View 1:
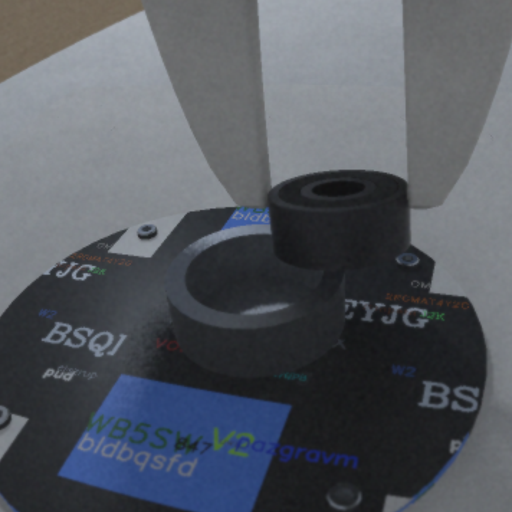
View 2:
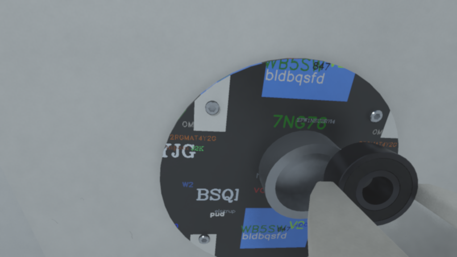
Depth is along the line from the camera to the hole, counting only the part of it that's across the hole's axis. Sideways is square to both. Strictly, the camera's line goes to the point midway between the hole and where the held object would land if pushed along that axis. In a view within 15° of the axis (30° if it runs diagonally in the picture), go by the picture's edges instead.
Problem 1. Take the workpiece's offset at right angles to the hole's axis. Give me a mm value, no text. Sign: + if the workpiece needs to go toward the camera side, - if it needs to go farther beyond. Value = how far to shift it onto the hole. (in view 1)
1.8
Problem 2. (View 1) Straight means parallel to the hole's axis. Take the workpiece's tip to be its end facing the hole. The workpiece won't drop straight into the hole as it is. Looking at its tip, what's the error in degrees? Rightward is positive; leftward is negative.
+2°
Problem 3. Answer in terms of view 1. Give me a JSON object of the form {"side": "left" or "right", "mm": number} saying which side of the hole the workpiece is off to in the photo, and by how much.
{"side": "right", "mm": 21.7}
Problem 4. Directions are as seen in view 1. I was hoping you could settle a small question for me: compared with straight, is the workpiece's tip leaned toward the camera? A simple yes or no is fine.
Yes
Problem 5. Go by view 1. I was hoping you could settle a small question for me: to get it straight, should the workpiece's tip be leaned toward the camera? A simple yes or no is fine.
No
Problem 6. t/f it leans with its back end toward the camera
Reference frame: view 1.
false
